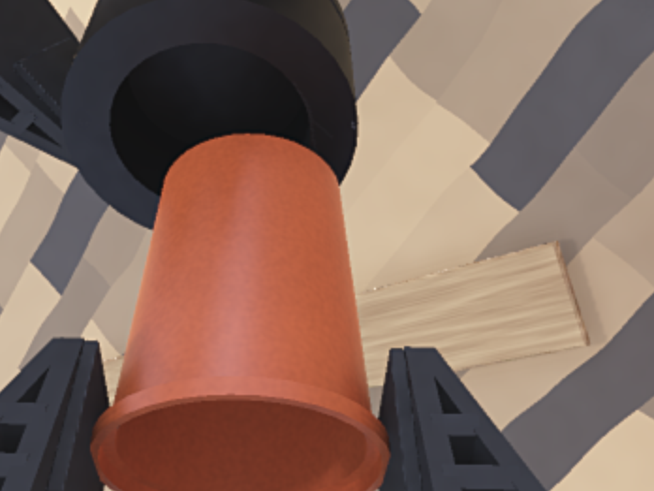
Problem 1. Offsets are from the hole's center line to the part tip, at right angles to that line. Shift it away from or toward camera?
Toward

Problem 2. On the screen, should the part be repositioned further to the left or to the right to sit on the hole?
It should be repositioned further to the left.

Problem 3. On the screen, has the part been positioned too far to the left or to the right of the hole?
It has been positioned too far to the right.

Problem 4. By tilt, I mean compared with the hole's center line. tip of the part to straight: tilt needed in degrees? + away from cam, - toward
+9°
